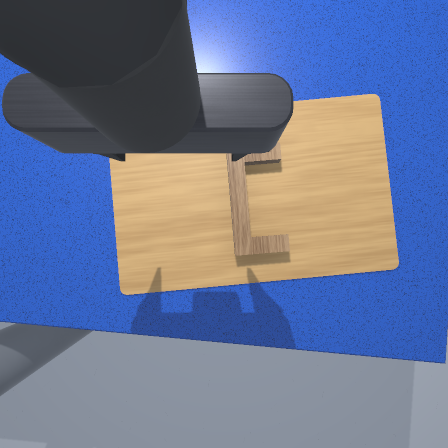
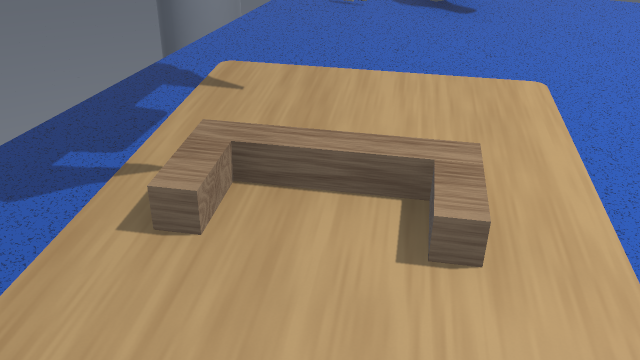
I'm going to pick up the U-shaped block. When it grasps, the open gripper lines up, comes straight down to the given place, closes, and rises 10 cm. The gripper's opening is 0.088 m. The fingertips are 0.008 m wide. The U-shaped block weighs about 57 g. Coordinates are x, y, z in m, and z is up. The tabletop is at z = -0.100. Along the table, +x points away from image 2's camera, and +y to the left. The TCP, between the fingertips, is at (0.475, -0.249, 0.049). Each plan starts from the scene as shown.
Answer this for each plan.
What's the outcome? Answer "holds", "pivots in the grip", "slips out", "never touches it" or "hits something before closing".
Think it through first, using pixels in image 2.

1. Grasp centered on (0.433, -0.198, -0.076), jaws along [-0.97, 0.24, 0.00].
Open fingertips: (269, 171) and (321, 93)
Their height above the table: 0.024 m
Way in: clear.
Between the pads: nothing. They close 0.003 m short of it.
Answer: never touches it

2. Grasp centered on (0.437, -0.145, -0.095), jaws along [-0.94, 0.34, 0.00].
Open fingertips: (136, 203) and (231, 123)
Their height above the table: 0.005 m
Way in: clear.
The fingers overlap it by 0.016 m from their tips.
They meet a corner or a slope.
That's too steep for friction to hold.
Answer: slips out

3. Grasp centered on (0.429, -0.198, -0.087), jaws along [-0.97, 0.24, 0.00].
Open fingertips: (269, 199) and (320, 115)
Their height above the table: 0.013 m
Way in: clear.
The fingers overlap it by 0.008 m from their tips.
Width at the pads: 0.020 m
Once gripped, the pads press on it head-on.
Weight: about 57 g
Center of mass: (328, 173), 0.021 m horizontally from the middle of where it's gripped
The pads can hold that.
Answer: holds
